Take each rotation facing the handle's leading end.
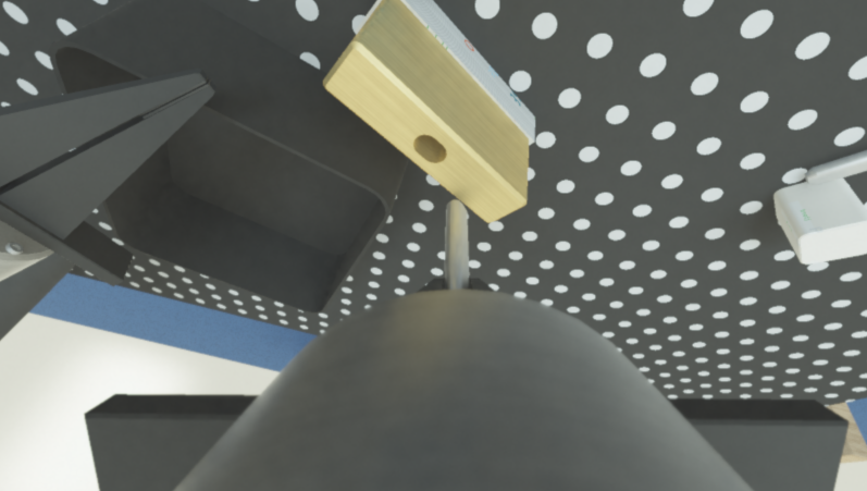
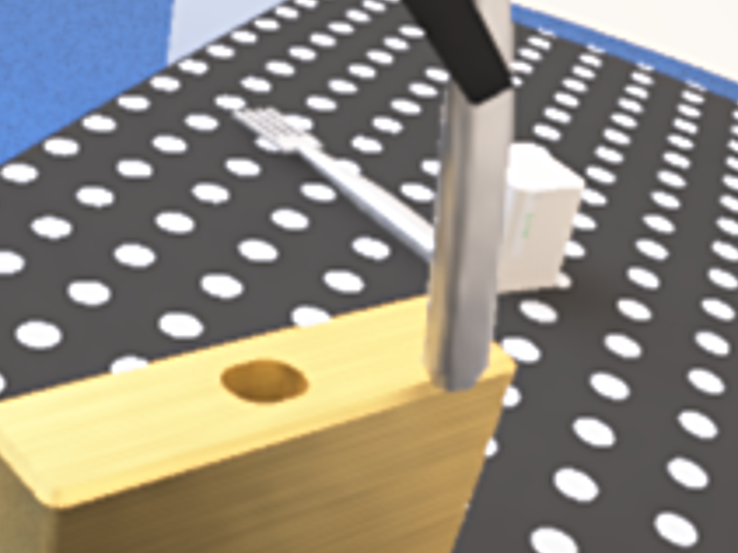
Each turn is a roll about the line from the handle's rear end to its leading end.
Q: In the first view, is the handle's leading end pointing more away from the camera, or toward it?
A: Away
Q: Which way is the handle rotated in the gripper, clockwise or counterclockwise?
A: Clockwise
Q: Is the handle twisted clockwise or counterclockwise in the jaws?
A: Clockwise
